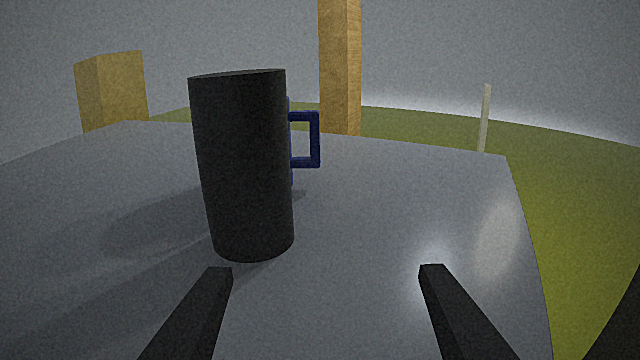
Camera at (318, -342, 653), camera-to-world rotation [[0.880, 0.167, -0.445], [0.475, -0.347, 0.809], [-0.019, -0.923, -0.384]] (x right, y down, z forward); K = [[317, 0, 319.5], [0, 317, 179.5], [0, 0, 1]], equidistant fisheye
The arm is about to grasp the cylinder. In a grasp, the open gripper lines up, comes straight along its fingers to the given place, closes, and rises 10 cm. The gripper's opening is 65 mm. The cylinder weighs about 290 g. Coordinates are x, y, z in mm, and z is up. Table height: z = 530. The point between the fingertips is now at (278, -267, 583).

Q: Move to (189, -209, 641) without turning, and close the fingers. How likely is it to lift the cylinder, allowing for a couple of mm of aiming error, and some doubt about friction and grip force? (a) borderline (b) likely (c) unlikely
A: a

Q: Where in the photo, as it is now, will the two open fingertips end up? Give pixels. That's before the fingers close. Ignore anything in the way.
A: (179, 85) and (287, 76)

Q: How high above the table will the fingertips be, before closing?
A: 111 mm

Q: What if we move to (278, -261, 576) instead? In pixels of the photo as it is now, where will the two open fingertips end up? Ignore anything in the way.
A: (246, 280) and (419, 277)

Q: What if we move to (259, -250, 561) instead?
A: (234, 276) and (378, 276)

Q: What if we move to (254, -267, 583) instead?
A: (187, 251) and (354, 254)

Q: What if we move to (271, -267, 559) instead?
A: (230, 312) and (392, 312)
